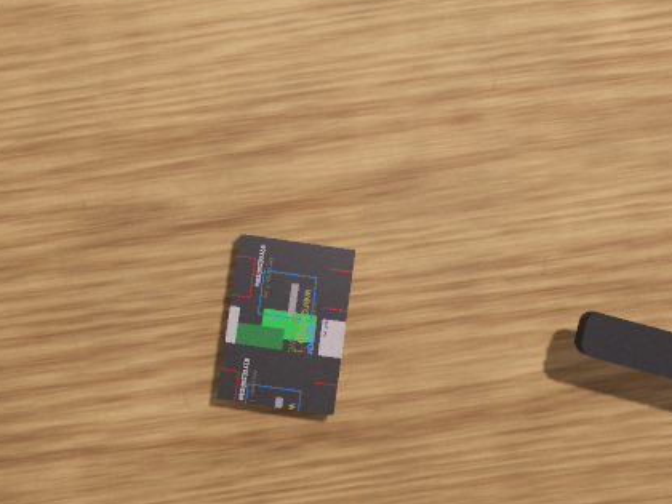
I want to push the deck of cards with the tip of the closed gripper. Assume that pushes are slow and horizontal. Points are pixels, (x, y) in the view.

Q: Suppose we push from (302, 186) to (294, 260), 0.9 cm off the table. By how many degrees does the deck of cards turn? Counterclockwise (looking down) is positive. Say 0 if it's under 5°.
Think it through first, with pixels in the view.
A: In the view, it goes mostly down.
The center of mass is at (287, 322).
The push's line passes through the center of mass.
Pushing down, through the center of mass, slides it with almost no turn.
Answer: 0
